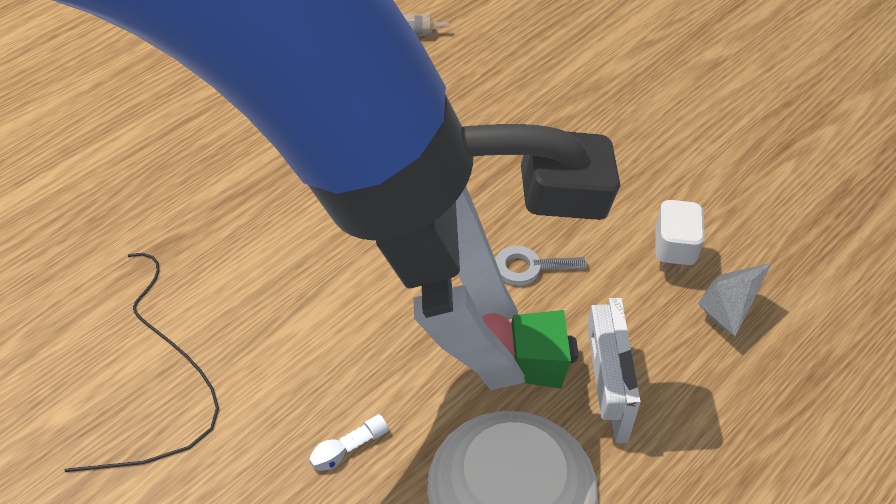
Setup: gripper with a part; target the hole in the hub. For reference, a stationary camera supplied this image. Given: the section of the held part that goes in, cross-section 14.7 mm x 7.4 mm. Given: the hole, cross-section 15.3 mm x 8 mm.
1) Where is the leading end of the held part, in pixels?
[576, 349]
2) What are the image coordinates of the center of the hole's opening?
[593, 344]
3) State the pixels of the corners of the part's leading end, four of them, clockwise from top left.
[576, 338], [578, 355], [576, 360], [574, 344]
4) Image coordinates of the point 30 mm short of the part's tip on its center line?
[526, 348]
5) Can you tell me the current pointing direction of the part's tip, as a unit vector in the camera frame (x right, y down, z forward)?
[0.99, 0.03, 0.10]
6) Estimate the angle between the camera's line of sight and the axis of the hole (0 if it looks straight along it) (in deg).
80 deg
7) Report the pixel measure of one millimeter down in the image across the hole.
1.7
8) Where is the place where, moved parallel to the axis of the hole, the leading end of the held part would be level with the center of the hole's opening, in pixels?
[590, 349]
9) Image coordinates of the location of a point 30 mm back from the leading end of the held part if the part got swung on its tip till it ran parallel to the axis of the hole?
[525, 350]
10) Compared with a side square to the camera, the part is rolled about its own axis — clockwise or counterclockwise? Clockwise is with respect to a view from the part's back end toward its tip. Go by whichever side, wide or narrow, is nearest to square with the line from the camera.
Counterclockwise
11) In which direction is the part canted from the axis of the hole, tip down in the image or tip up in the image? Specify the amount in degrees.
Down, 3 deg
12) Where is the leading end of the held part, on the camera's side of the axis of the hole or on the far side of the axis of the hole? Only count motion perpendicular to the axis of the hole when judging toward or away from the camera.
Far side
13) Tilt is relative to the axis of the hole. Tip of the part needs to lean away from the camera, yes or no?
No
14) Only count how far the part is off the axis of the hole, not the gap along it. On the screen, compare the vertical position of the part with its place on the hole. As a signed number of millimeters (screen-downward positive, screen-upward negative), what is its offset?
+2.8 mm
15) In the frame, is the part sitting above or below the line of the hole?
Below
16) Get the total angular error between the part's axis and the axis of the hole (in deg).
5 deg
